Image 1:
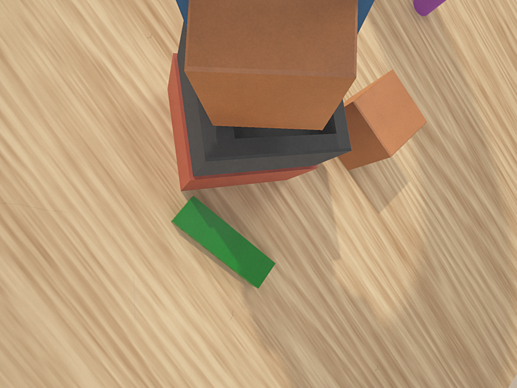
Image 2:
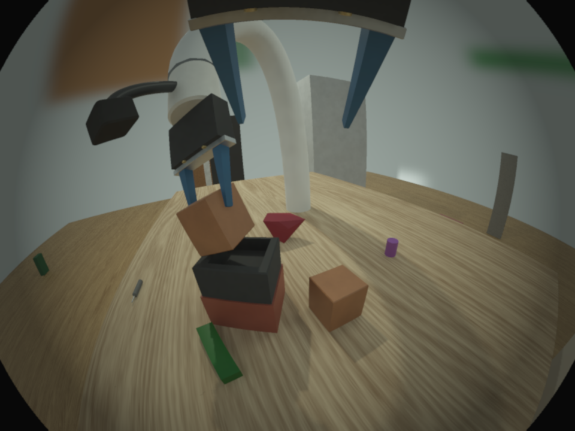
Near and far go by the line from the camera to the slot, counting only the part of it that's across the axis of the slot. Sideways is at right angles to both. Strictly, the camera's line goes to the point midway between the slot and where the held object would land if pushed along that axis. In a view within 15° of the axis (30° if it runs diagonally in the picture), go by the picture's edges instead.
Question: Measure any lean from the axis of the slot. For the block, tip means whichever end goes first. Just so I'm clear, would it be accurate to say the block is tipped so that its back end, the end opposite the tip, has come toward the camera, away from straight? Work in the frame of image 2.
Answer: No
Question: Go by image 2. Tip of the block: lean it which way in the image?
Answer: Left
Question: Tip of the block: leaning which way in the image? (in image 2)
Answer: Right
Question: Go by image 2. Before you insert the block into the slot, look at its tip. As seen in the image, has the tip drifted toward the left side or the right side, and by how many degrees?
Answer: The right side, 18 degrees
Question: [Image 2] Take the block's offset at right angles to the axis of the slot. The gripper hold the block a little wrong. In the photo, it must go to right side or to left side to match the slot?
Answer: Right side
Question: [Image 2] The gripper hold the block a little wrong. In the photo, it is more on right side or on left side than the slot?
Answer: Left side
